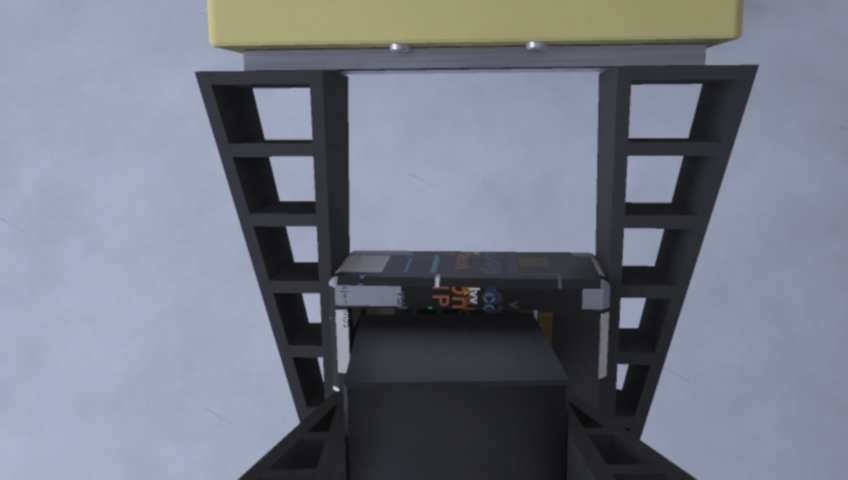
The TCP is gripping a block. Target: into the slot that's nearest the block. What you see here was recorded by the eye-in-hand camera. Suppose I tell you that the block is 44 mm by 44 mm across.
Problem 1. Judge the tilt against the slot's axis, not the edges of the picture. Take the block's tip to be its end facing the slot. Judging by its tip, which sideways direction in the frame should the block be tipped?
Right
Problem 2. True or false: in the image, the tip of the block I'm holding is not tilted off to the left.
False
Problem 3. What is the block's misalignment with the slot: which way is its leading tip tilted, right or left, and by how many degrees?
Left, 5.3 degrees
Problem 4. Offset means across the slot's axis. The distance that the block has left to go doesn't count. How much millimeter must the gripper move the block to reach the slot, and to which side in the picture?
0.9 mm to the left
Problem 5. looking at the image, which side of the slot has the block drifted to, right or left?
right
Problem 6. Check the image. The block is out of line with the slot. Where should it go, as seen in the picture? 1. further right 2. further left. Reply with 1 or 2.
2
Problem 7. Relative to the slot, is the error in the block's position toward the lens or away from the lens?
Toward the lens
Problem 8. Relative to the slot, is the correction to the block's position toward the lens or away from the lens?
Away from the lens
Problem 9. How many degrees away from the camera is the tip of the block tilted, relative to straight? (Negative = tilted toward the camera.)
3.8°
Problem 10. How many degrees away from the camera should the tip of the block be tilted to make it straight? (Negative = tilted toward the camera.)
-3.8°
